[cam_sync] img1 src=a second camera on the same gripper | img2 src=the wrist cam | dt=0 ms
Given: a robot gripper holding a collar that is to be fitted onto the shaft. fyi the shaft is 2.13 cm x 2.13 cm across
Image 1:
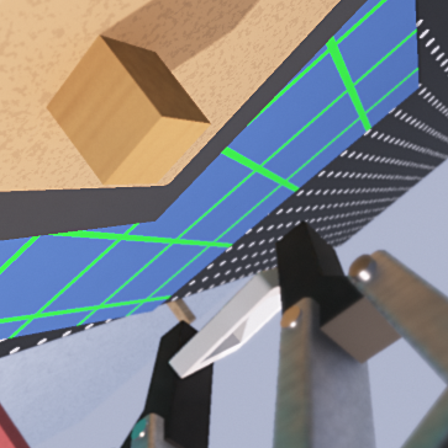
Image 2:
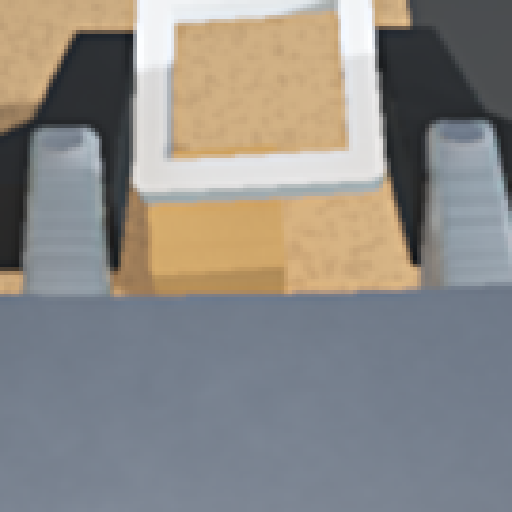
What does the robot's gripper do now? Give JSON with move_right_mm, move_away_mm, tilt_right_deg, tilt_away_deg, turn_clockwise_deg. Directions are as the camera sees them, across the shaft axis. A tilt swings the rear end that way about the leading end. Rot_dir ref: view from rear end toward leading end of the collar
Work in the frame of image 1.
{"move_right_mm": 6.5, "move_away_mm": -3.5, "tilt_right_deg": -4, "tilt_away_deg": 2, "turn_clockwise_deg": -3}
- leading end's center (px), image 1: x=239, y=308
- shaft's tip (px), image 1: x=159, y=153
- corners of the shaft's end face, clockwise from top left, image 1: x=161, y=116, x=211, y=123, x=156, y=183, x=103, y=185
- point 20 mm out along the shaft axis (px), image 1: x=210, y=220
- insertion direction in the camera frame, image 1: [-0.59, -0.80, 0.12]
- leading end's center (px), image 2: x=258, y=90
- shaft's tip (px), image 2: x=214, y=208
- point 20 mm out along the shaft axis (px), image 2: x=208, y=158
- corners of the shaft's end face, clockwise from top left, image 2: x=146, y=153, x=275, y=144, x=286, y=266, x=150, y=275
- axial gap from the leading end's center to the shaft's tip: 39.7 mm
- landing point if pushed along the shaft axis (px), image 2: x=260, y=204
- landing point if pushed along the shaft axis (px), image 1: x=140, y=174
